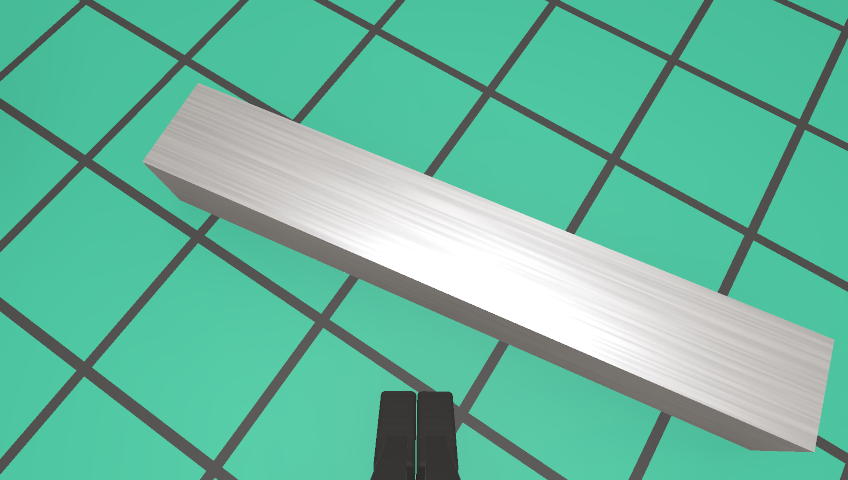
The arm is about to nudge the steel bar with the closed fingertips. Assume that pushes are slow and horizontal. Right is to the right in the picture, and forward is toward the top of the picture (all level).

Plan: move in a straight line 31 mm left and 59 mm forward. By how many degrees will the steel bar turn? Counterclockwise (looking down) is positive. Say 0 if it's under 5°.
-15
